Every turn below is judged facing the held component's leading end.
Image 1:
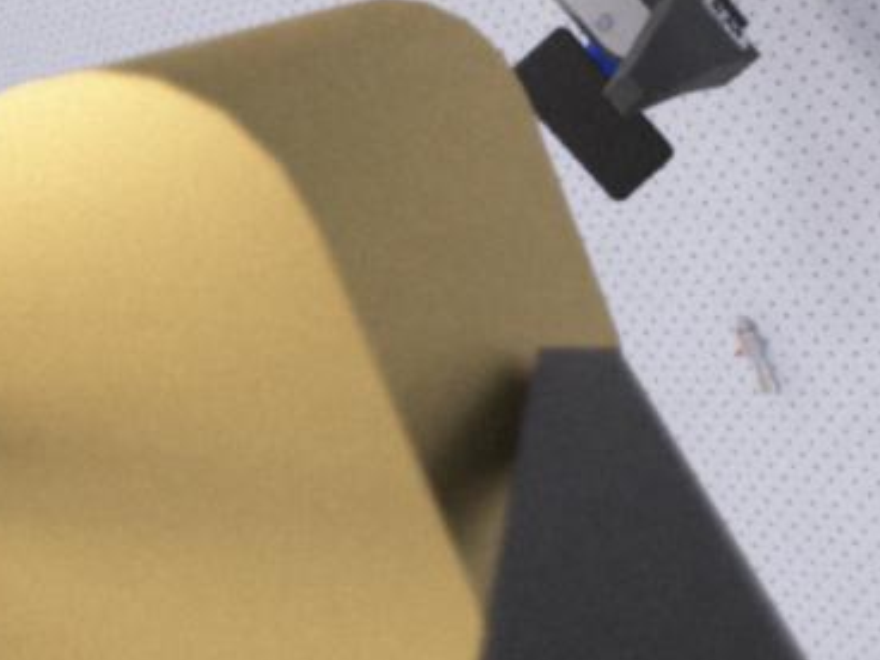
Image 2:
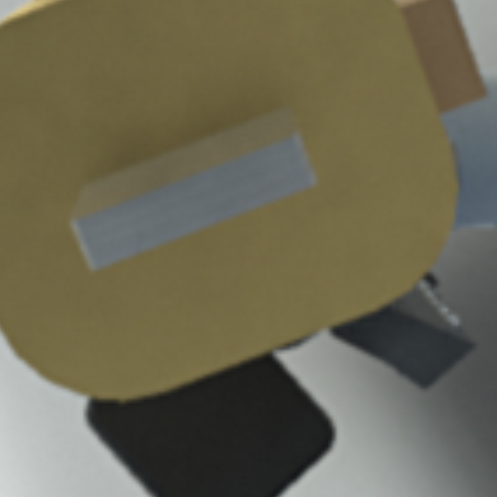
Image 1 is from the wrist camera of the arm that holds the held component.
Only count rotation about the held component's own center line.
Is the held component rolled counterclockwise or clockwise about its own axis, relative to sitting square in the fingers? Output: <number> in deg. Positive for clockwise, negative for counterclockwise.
21
